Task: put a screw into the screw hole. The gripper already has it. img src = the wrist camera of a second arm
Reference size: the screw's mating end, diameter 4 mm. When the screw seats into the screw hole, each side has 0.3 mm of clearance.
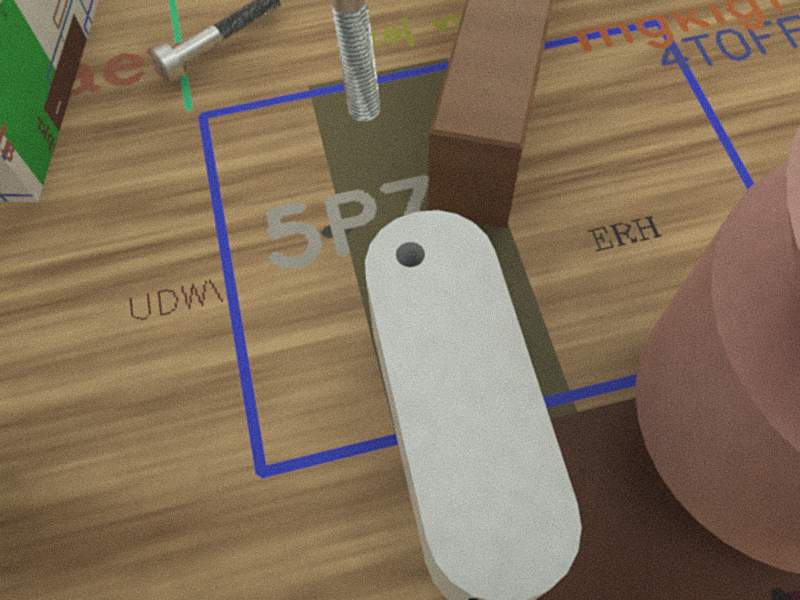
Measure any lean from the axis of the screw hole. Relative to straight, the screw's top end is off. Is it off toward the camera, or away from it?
away
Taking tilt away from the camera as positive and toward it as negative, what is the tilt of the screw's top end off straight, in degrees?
+5°
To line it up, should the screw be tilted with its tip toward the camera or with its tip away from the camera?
Tilt it 5° with its tip away from the camera.
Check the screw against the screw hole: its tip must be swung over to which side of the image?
Left
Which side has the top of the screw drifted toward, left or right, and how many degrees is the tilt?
Left, 2°
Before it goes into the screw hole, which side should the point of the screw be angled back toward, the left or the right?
It should be angled back toward the left.
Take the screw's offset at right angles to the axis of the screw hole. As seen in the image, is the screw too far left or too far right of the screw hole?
Too far left
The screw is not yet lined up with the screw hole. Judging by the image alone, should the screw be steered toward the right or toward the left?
Toward the right
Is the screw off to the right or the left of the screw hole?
It's off to the left.
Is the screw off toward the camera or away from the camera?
away from the camera
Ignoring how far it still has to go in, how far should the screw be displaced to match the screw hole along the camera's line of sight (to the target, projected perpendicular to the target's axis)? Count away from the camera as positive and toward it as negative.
-5.2 mm
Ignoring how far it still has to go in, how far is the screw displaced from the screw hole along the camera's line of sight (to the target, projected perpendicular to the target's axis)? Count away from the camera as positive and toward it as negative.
+5.2 mm
